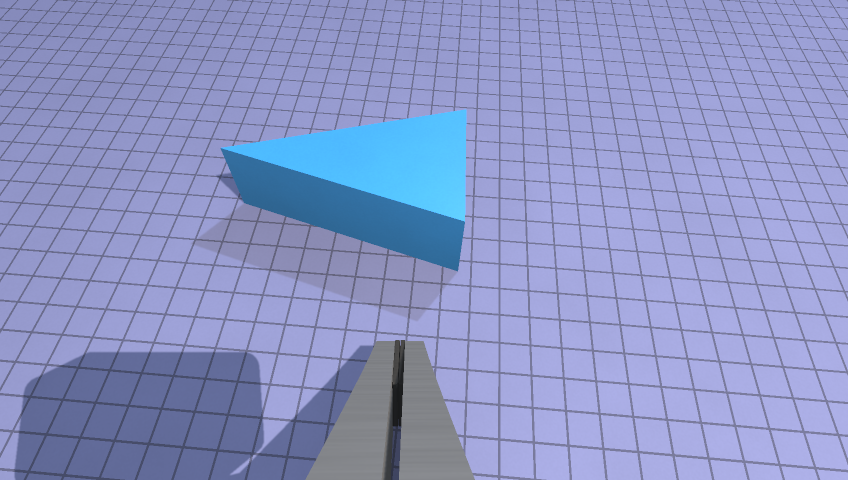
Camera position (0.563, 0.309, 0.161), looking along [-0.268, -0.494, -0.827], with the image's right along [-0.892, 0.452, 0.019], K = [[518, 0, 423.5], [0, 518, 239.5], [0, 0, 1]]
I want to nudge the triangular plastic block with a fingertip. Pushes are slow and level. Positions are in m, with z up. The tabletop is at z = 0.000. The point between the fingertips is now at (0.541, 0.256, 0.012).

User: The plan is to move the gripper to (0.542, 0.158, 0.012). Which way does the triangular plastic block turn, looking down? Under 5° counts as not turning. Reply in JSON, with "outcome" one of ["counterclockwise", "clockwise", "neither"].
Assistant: {"outcome": "clockwise"}
